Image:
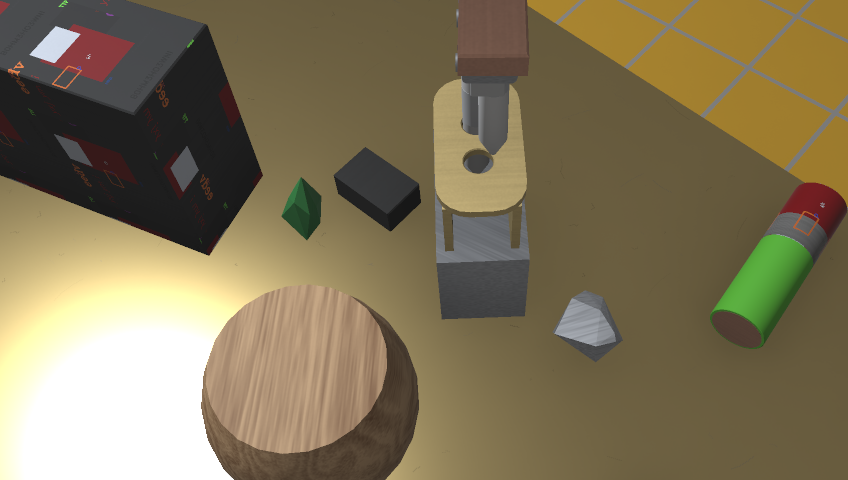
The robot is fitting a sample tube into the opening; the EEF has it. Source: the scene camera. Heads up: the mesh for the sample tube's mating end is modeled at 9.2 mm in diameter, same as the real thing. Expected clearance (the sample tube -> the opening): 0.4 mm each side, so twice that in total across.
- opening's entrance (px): (478, 160)
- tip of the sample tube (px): (492, 152)
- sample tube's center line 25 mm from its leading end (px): (493, 101)
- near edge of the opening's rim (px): (478, 172)
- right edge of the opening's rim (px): (493, 160)
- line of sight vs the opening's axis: 38°
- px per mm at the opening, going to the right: 3.0
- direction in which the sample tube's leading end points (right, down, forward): [0.06, 0.53, 0.85]
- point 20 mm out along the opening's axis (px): (478, 121)
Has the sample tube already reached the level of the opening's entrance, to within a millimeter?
no
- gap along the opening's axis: 4 mm
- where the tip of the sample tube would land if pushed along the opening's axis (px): (492, 160)
